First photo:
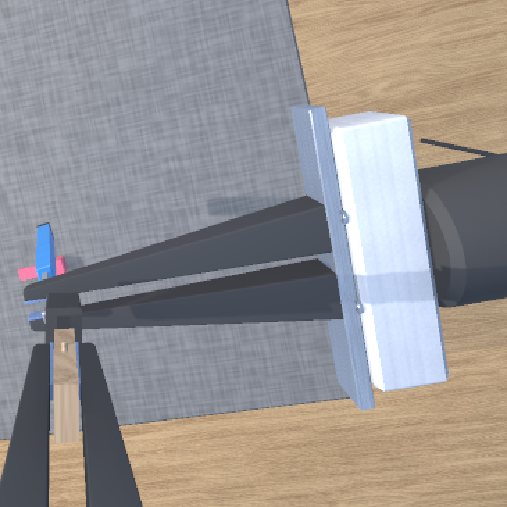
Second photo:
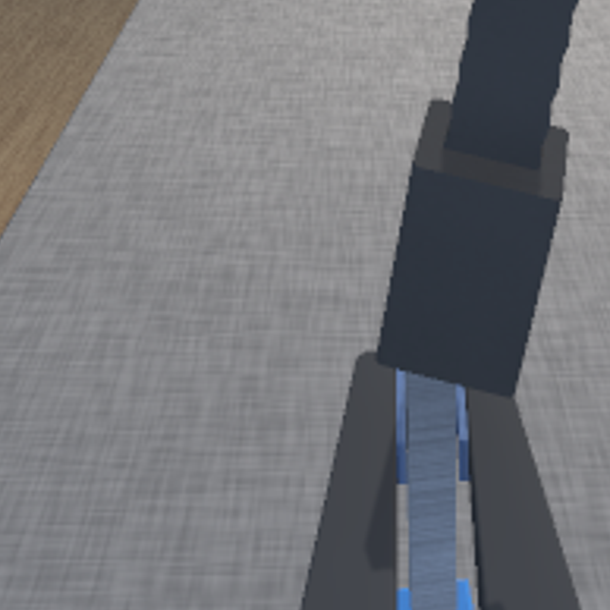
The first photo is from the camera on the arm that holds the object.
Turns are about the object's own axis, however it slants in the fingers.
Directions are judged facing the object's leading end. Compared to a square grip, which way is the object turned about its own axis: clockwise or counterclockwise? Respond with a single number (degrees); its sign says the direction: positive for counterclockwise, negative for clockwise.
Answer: 0.0
